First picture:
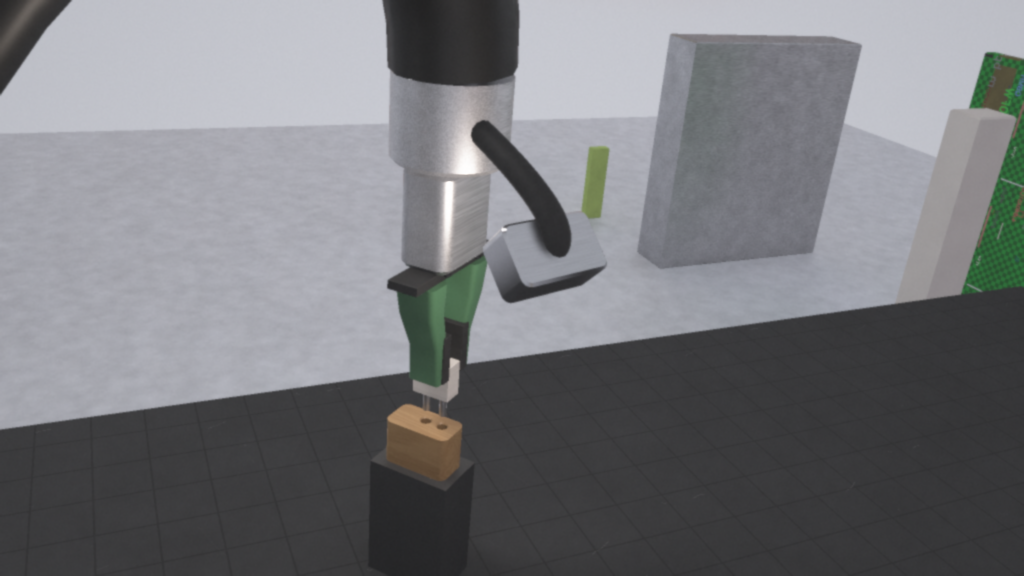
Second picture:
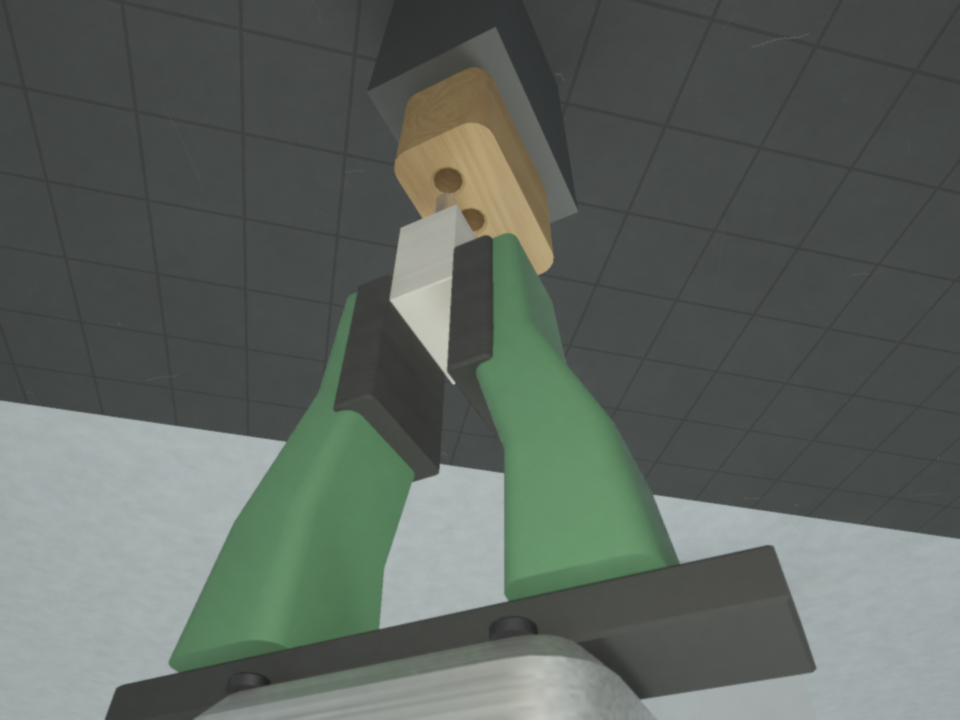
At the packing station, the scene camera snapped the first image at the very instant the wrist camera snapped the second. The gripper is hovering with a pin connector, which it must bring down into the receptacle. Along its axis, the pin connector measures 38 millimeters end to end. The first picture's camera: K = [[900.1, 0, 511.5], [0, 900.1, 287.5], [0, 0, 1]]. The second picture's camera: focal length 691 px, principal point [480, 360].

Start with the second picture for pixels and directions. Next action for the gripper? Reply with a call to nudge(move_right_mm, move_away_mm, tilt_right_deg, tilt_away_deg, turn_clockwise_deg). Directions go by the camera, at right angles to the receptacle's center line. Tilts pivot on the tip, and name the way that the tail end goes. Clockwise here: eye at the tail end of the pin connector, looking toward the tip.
nudge(0.0, -0.1, 0, 0, 0)

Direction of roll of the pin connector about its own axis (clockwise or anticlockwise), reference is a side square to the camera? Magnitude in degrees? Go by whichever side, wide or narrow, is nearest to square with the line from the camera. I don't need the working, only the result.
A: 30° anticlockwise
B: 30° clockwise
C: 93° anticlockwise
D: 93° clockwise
A

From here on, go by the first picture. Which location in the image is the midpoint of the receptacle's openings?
[433, 423]

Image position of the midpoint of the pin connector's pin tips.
[434, 412]

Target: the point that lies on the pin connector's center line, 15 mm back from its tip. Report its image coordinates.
[435, 391]

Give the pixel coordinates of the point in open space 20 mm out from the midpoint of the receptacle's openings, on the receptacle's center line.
[435, 396]

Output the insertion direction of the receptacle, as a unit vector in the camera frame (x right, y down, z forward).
[-0.08, 0.91, 0.41]

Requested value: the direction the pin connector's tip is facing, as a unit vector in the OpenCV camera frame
[-0.07, 0.91, 0.41]

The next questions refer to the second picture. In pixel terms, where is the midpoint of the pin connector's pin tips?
[458, 222]

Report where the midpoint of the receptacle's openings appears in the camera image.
[459, 202]

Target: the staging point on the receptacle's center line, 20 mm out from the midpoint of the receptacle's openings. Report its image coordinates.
[456, 252]

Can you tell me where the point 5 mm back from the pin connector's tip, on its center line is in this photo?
[457, 234]

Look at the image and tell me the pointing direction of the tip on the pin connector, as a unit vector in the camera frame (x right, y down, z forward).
[0.01, -0.70, 0.71]

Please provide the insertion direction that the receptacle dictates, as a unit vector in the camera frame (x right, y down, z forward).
[0.01, -0.70, 0.71]

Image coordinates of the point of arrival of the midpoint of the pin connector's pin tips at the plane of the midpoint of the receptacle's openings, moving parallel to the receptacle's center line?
[459, 203]

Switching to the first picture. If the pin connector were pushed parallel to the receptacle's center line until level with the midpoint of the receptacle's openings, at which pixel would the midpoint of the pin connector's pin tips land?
[433, 423]
